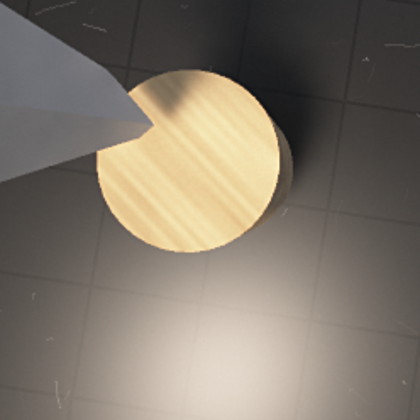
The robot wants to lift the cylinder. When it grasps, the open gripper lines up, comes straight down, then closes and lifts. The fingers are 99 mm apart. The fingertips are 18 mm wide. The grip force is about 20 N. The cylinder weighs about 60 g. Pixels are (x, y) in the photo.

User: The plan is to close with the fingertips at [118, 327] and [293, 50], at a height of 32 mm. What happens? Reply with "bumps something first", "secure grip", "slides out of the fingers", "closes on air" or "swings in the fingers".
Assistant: secure grip
